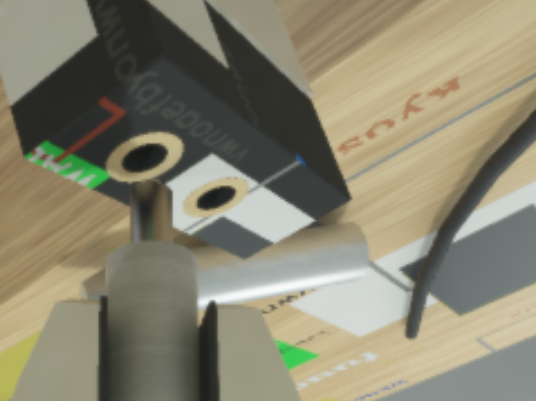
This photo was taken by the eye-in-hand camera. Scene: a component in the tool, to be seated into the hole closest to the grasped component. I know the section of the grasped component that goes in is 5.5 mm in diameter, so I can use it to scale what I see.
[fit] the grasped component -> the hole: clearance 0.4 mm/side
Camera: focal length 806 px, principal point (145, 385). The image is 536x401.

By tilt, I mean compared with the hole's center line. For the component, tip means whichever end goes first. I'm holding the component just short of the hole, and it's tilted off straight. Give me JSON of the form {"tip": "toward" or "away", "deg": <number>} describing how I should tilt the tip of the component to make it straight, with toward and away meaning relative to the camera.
{"tip": "toward", "deg": 4}

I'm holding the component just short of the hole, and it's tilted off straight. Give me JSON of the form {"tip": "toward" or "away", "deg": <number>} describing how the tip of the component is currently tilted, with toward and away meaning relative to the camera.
{"tip": "away", "deg": 4}

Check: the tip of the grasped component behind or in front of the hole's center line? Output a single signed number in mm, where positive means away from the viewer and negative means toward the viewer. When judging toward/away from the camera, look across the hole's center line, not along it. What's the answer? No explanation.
3.2

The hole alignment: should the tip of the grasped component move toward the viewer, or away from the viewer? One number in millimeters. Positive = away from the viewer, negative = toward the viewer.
-3.2
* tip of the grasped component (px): (151, 188)
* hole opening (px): (144, 158)
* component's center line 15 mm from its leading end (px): (151, 291)
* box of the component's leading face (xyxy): [136, 179, 166, 196]
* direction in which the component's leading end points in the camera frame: [0.00, -0.94, 0.33]
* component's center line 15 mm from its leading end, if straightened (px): (184, 288)
